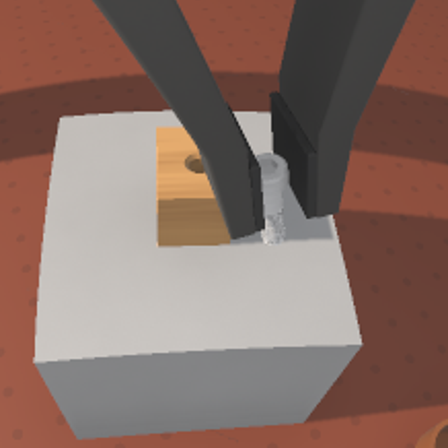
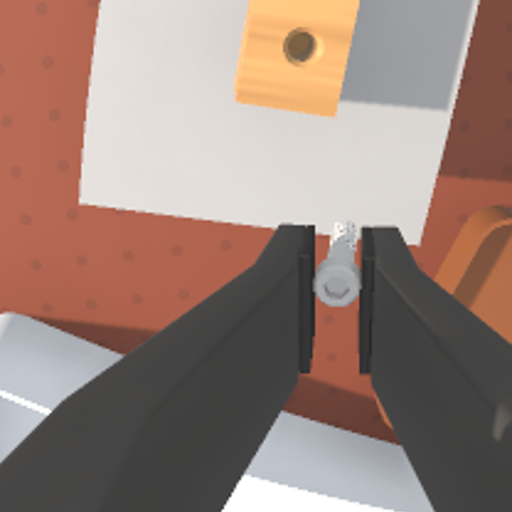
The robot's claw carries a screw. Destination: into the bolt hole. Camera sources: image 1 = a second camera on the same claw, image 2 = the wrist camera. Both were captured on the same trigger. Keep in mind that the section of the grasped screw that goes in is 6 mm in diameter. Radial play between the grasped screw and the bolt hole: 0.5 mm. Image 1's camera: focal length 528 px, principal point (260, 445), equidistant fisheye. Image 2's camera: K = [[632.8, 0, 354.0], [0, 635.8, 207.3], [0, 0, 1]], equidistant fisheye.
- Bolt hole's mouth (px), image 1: (199, 163)
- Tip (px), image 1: (273, 237)
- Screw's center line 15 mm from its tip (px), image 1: (270, 203)
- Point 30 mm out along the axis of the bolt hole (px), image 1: (208, 88)
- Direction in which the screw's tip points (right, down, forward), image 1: [0.07, 0.19, 0.98]
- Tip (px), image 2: (344, 230)
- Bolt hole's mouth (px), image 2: (303, 47)
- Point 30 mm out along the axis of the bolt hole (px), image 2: (323, 64)
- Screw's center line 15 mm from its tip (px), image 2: (340, 258)
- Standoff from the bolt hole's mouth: 11 mm
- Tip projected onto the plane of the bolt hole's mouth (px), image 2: (336, 214)
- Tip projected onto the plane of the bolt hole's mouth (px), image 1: (266, 261)
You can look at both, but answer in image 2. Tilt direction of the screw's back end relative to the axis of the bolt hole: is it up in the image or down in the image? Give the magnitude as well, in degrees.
0°
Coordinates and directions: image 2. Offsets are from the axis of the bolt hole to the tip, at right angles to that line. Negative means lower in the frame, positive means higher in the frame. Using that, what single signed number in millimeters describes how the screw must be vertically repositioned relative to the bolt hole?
+42 mm
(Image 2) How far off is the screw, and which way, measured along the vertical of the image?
42 mm toward the bottom
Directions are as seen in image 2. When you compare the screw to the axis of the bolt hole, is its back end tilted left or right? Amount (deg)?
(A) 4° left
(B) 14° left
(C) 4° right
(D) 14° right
B
